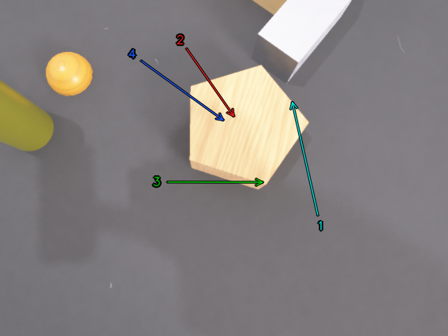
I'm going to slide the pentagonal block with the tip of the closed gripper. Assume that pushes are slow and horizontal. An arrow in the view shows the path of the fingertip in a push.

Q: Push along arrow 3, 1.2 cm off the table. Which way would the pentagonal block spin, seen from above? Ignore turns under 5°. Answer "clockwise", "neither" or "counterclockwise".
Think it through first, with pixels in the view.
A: The push goes from (167, 182) to (262, 182).
In the view, it goes mostly right.
The center of mass is at (240, 128).
The push's line passes below the center of mass.
Pushing right, below the center of mass, turns it counterclockwise.
Answer: counterclockwise
